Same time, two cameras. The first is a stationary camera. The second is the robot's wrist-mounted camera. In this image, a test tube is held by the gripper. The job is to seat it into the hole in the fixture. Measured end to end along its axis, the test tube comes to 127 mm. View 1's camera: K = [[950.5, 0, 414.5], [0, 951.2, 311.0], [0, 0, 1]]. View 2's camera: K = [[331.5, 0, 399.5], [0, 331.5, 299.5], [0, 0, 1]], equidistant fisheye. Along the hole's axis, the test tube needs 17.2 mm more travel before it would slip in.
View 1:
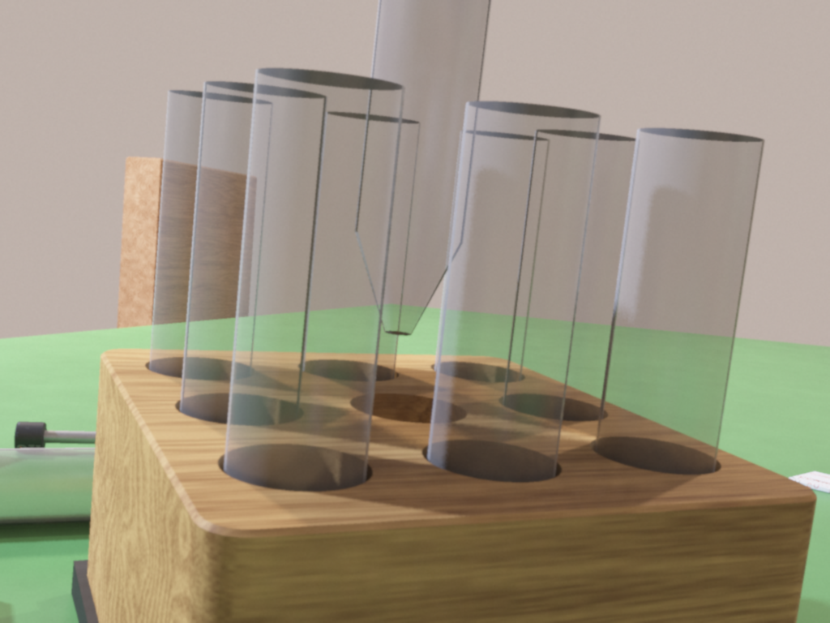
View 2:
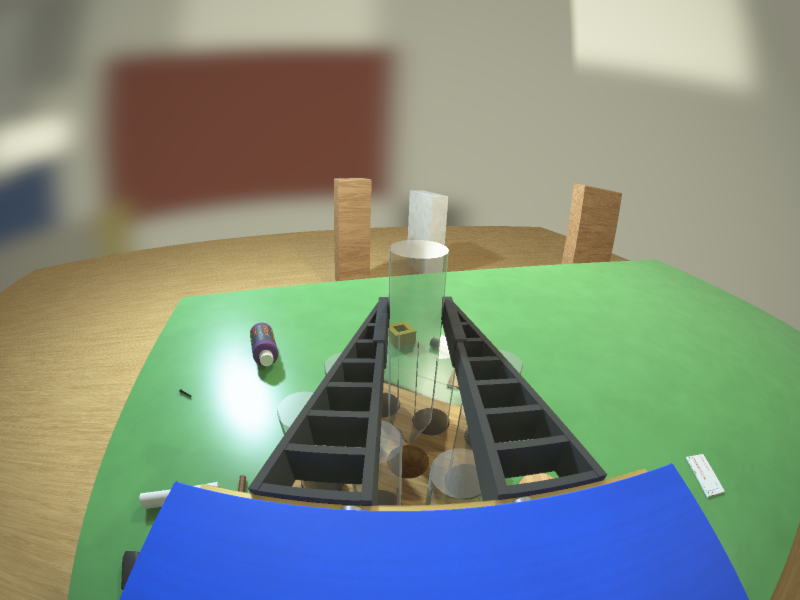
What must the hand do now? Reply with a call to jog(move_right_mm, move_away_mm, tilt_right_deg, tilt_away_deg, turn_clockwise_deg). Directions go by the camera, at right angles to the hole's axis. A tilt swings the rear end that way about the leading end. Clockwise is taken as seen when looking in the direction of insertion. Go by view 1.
jog(4.4, -3.7, 0, -1, 0)
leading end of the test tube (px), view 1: (397, 333)
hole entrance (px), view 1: (408, 407)
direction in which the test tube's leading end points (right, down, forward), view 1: [-0.11, 0.99, 0.12]
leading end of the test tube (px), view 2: (408, 439)
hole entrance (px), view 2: (408, 461)
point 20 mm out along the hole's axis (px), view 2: (408, 443)
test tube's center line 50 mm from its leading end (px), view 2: (412, 383)
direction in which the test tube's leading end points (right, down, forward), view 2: [-0.02, 0.89, 0.46]
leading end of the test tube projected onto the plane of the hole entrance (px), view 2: (407, 454)
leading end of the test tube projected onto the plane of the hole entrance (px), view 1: (390, 402)
